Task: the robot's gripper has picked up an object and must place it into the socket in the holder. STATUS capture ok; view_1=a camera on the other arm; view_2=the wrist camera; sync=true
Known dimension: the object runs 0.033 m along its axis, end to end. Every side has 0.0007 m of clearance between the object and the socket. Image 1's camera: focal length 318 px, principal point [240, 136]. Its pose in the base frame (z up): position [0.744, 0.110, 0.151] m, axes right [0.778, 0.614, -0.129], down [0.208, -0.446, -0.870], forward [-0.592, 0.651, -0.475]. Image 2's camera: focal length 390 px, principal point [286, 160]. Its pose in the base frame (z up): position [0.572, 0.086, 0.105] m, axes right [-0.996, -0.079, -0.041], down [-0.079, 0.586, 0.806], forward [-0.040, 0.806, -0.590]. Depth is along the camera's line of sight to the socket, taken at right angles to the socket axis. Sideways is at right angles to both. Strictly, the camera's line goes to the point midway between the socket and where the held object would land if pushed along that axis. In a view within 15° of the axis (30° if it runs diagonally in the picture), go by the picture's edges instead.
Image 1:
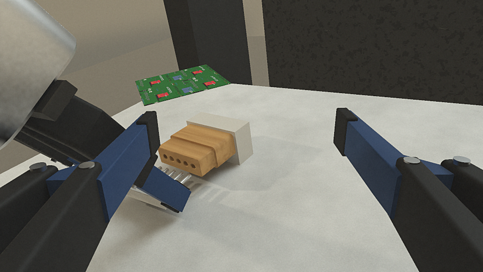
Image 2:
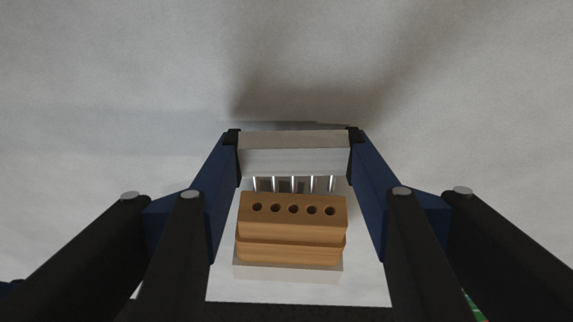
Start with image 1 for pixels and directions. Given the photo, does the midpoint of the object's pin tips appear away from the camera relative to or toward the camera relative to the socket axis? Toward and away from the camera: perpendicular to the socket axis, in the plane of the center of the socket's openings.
Away
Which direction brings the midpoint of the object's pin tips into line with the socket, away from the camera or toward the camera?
Toward
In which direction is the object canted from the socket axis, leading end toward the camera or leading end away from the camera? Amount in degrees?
Away, 2°
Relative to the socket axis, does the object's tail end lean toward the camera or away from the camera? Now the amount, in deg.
Toward, 2°
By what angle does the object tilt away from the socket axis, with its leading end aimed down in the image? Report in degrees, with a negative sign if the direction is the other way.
-5
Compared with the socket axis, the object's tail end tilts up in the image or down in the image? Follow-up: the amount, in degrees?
Down, 5°
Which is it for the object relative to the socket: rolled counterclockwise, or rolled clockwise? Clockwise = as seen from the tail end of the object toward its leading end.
Counterclockwise
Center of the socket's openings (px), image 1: [178, 161]
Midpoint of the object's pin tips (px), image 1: [174, 171]
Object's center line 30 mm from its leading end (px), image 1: [147, 195]
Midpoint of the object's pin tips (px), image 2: [293, 190]
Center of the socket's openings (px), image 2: [293, 208]
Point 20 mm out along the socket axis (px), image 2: [296, 183]
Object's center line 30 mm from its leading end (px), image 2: [293, 144]
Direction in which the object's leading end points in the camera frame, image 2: [0.02, 0.63, 0.78]
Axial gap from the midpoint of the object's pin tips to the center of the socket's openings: 6 mm
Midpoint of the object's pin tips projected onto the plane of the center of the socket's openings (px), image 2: [292, 197]
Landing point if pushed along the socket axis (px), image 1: [180, 167]
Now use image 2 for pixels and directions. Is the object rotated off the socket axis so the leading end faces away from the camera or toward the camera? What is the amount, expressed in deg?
Toward, 2°
